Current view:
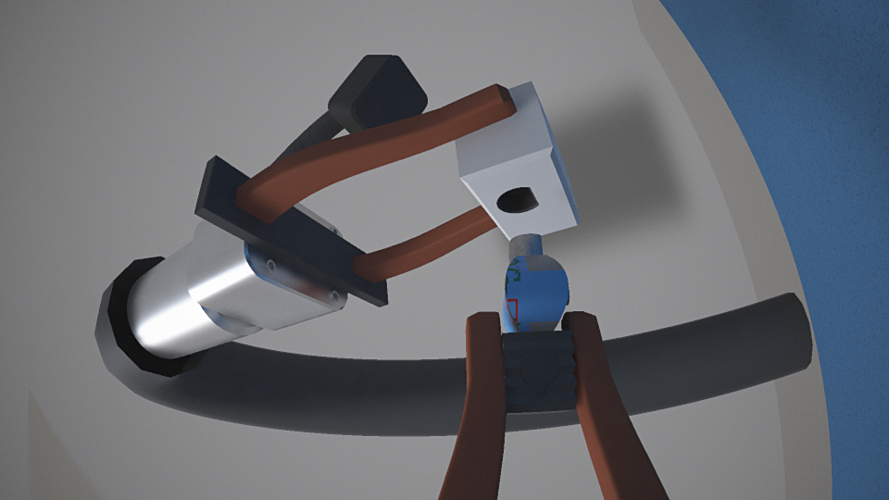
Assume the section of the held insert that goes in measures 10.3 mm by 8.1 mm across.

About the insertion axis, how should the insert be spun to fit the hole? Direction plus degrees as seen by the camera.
CCW 20°

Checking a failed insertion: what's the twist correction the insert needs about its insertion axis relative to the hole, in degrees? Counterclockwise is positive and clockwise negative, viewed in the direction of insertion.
20°

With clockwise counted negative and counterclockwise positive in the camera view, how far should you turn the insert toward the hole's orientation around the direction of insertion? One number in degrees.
+20°

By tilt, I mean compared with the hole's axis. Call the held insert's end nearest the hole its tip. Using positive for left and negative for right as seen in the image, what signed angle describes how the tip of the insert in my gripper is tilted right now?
-5°

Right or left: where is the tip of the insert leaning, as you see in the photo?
right
